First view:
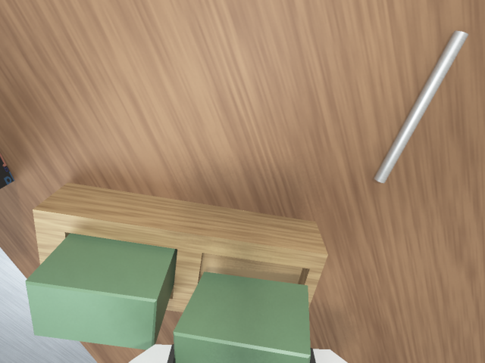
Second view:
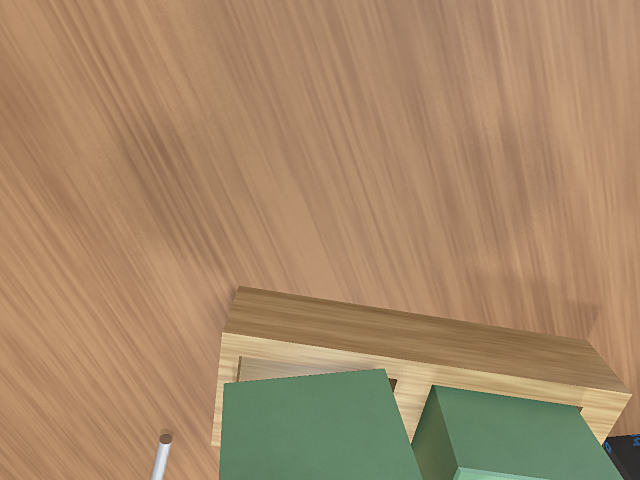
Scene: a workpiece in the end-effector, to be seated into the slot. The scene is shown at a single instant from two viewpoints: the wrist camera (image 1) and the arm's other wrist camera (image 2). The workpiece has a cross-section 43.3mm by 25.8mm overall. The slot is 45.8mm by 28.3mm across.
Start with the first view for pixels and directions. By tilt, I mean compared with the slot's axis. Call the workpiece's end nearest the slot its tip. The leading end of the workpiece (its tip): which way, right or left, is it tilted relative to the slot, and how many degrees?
Right, 9°
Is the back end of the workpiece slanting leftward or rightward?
It slants leftward.
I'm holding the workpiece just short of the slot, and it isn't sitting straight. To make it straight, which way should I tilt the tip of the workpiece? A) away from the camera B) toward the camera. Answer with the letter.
B
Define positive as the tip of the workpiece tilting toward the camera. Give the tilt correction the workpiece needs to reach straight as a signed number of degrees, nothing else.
7
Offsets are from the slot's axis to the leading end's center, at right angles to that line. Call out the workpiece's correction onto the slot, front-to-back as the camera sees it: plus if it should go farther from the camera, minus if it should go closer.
-4.6 mm
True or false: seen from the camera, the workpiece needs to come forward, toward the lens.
True
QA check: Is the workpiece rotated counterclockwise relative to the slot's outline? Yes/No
Yes
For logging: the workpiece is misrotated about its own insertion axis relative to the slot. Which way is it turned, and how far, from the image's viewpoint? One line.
counterclockwise 9 degrees
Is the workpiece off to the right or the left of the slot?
It's off to the right.
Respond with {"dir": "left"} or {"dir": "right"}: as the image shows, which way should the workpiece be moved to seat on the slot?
{"dir": "left"}
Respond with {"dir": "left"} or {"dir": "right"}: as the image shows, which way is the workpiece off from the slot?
{"dir": "right"}
